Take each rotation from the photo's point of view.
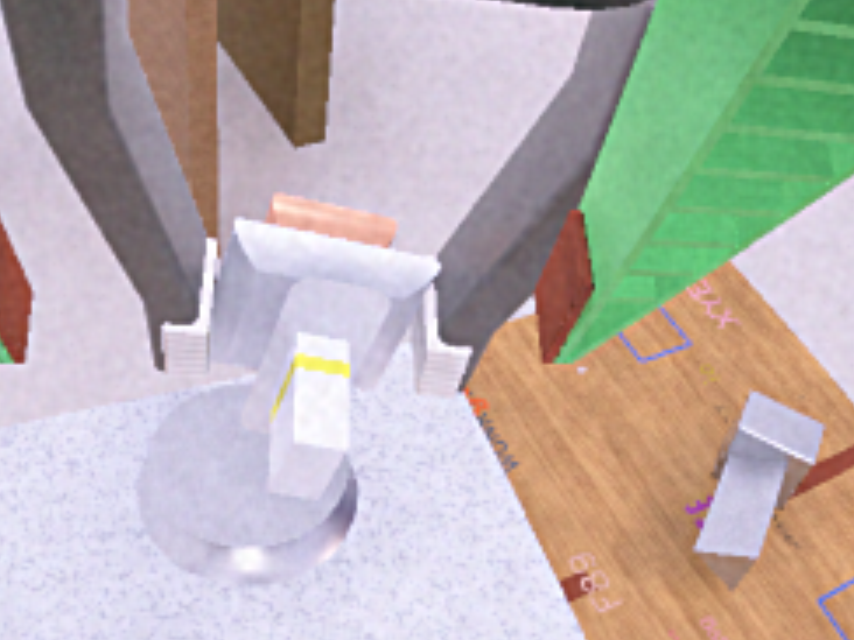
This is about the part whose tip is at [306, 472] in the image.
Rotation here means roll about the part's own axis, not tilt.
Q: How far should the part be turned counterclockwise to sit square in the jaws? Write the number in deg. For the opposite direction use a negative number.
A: 10
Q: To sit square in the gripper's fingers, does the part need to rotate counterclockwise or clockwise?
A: counterclockwise
